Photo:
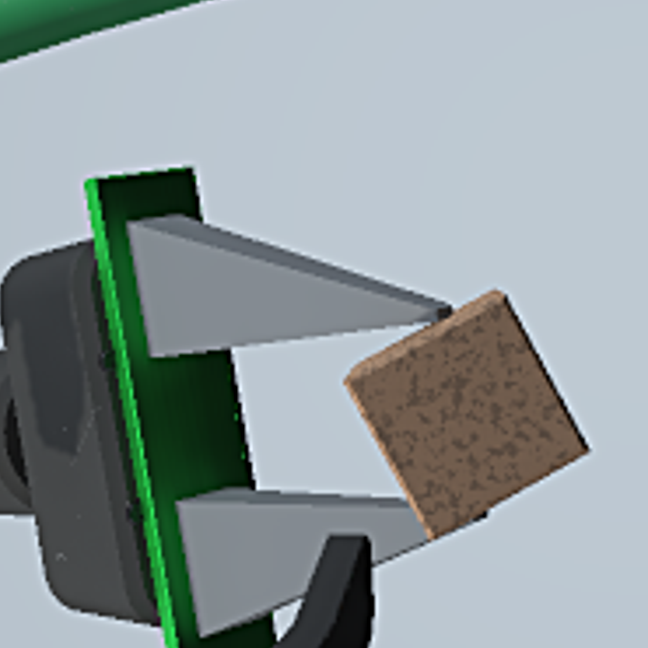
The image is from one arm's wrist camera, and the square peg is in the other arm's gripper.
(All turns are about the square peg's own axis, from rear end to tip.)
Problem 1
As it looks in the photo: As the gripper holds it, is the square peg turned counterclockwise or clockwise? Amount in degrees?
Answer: counterclockwise, 18 degrees
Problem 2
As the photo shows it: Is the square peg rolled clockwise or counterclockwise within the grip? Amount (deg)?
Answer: counterclockwise, 18 degrees
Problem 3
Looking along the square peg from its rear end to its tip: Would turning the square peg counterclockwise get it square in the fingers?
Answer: yes
